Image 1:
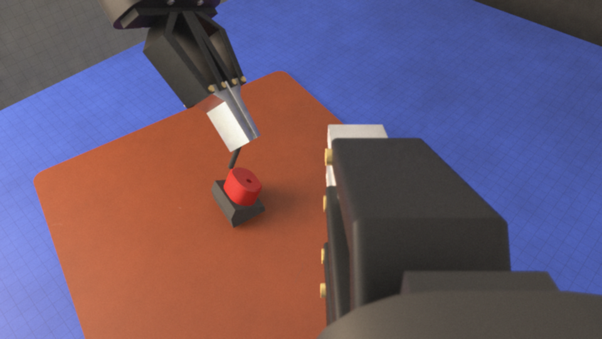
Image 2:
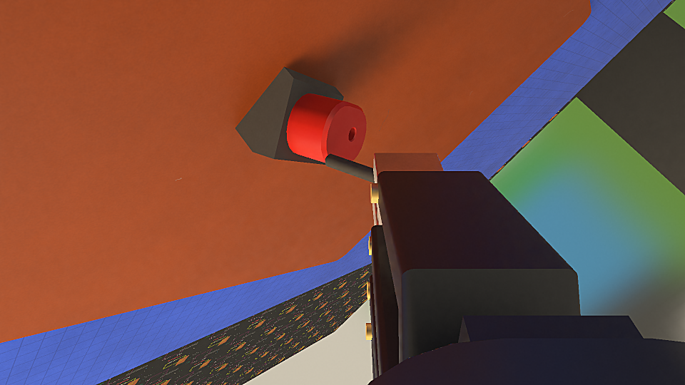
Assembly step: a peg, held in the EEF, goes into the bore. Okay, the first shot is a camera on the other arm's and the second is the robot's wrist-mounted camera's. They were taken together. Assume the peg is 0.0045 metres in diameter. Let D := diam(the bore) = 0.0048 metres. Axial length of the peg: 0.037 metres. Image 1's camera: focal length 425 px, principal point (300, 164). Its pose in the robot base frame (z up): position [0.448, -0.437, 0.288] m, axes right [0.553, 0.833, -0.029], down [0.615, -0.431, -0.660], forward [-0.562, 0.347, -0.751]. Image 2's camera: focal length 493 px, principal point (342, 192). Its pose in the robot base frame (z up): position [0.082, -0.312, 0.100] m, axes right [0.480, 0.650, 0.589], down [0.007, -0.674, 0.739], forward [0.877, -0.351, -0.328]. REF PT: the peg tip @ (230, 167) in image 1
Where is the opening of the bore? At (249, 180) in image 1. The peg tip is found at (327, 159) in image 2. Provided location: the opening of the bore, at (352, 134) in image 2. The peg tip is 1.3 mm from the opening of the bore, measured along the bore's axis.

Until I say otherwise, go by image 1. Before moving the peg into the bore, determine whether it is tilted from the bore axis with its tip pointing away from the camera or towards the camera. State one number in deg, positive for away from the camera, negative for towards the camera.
2

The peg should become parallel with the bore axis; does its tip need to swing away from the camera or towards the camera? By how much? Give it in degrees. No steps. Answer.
Towards, 2°

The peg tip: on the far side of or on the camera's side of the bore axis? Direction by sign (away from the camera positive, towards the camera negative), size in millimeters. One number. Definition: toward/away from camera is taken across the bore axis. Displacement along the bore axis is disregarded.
4.3

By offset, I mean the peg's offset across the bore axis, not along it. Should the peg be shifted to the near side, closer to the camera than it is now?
Yes

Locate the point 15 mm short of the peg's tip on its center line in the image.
(236, 153)

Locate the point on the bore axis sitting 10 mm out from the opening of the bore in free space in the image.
(253, 170)

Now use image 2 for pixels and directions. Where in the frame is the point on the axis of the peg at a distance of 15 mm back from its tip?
(364, 172)

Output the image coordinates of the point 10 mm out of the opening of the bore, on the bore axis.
(376, 140)

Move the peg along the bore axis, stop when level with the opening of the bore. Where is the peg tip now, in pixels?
(324, 158)

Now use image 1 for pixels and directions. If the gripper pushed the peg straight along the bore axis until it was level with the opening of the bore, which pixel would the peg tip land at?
(229, 169)
